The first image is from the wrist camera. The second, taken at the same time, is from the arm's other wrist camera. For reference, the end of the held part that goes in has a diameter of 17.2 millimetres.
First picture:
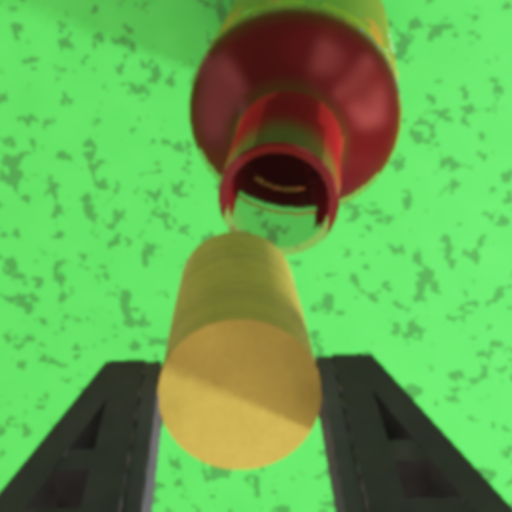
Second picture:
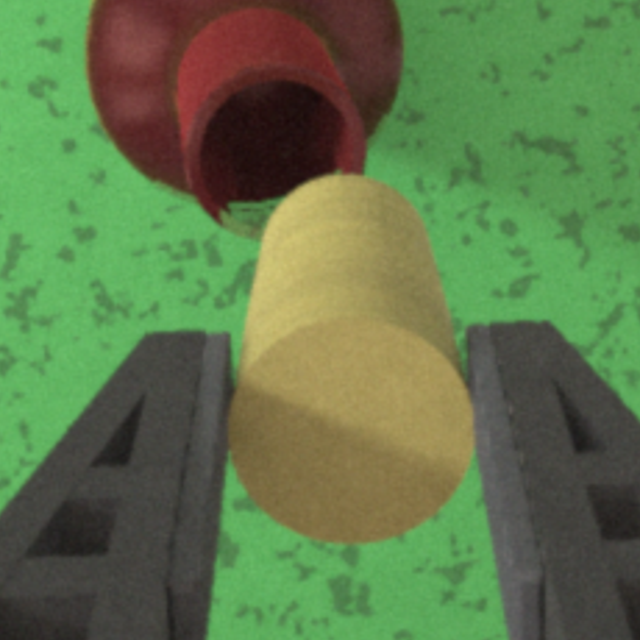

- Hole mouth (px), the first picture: (278, 200)
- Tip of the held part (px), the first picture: (236, 284)
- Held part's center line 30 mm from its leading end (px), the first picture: (239, 393)
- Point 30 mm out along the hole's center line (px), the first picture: (263, 282)
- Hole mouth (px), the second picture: (276, 155)
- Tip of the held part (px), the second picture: (345, 254)
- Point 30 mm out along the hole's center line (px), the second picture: (305, 250)
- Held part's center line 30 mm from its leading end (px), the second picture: (351, 430)
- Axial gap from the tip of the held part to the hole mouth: 31 mm
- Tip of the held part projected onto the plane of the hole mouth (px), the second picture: (309, 154)
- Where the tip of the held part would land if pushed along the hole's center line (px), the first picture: (256, 199)

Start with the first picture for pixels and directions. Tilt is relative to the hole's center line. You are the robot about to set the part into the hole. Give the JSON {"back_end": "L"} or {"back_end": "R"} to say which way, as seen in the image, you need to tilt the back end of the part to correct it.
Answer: {"back_end": "L"}

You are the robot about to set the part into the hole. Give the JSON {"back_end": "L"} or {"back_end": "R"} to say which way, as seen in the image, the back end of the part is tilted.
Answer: {"back_end": "R"}

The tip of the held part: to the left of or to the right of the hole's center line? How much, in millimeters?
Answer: Left, 4 mm

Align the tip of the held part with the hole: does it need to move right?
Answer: Yes

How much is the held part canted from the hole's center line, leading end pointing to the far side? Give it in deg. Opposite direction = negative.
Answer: +5

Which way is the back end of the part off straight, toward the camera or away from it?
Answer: Toward the camera, by 5°.

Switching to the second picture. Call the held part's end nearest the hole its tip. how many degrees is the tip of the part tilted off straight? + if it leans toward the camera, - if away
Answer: +2°
